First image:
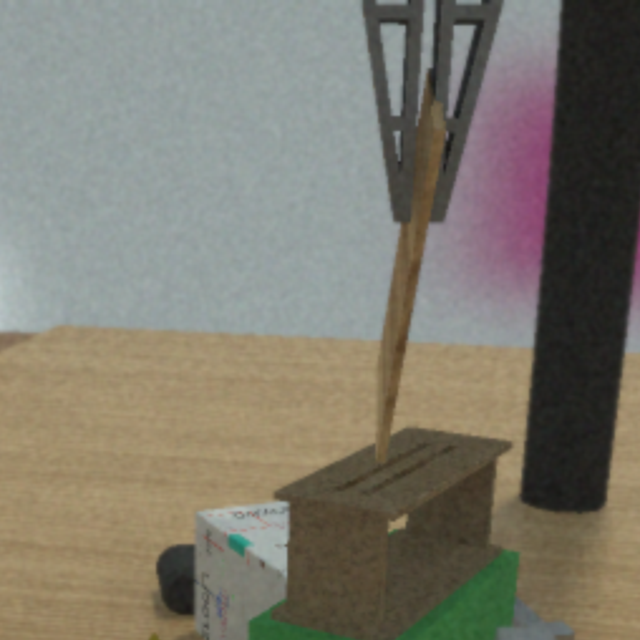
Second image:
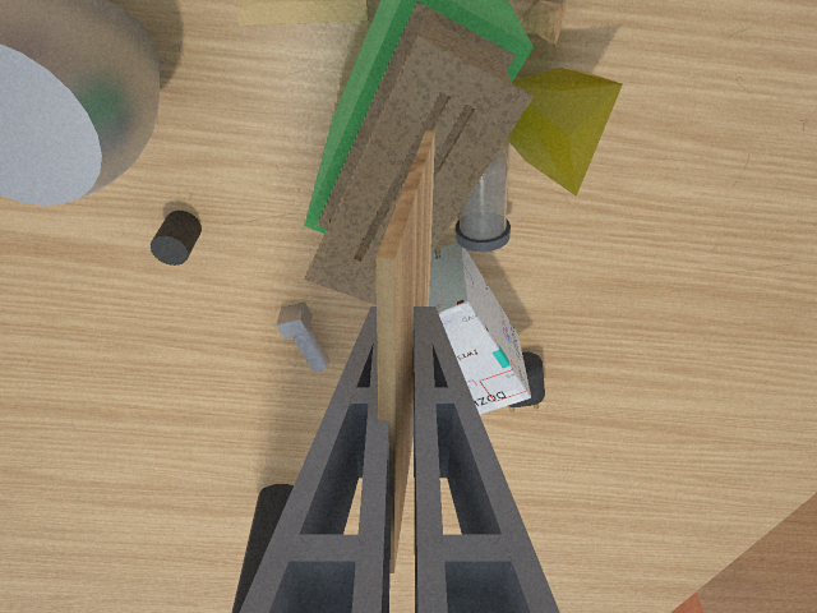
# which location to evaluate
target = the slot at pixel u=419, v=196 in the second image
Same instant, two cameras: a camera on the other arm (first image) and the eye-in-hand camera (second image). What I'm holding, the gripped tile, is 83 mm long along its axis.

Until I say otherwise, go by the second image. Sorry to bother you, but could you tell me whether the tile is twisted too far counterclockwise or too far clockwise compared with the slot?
Counterclockwise
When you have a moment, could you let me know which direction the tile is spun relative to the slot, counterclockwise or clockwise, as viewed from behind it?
Counterclockwise
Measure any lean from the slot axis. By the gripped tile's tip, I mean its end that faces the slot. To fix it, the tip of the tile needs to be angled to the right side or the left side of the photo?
It needs to be angled to the left side.
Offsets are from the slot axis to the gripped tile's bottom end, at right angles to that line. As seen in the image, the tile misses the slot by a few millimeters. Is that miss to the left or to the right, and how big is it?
To the right, 2.0 mm
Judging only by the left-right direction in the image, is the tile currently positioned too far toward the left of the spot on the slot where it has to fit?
No
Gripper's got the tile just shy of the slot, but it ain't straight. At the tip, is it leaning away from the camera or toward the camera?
Away
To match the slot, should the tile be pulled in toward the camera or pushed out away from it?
Pulled in
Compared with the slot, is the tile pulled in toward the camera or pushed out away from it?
Pushed out
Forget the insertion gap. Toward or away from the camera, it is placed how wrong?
Too far away from the camera
